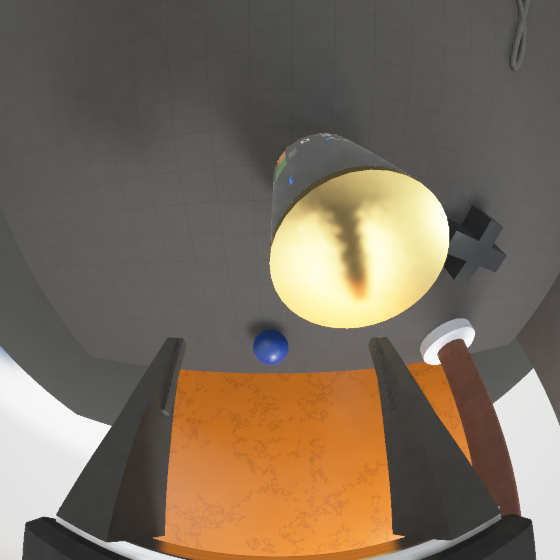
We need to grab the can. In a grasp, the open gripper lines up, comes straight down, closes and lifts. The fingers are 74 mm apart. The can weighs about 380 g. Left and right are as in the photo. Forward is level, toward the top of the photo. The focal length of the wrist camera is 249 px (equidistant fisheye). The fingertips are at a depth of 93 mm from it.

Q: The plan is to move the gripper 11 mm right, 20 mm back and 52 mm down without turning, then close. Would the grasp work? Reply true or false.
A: false

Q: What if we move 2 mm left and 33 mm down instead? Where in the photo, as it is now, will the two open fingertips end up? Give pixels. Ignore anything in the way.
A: (198, 287) and (347, 286)

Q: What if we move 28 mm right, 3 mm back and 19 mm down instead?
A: (256, 312) and (409, 309)

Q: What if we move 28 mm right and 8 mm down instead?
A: (255, 328) and (420, 322)
